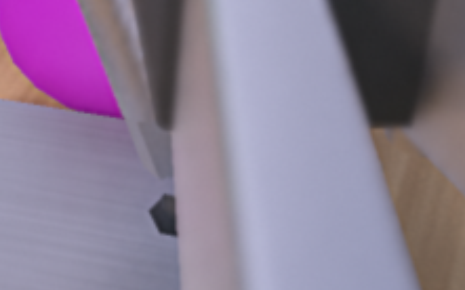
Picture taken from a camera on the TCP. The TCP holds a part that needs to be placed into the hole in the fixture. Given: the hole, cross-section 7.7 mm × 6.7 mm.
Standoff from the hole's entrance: 0.012 m
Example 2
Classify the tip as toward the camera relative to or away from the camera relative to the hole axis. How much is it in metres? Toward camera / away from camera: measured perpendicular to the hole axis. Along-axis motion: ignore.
Toward, 0.002 m
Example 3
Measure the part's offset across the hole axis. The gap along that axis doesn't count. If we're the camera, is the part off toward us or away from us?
toward us
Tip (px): (170,161)
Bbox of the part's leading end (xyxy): [149, 145, 192, 178]
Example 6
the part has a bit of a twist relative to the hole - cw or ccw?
ccw
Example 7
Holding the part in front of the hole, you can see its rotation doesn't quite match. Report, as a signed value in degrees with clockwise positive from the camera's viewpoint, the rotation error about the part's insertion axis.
-14 degrees
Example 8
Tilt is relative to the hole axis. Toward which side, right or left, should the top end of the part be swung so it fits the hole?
right
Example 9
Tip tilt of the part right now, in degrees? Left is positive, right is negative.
-21°
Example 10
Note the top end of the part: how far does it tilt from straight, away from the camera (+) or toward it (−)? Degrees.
3°
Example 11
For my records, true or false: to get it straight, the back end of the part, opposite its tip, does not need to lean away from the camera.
True
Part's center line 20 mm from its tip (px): (123,38)
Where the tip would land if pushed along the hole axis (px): (165,225)
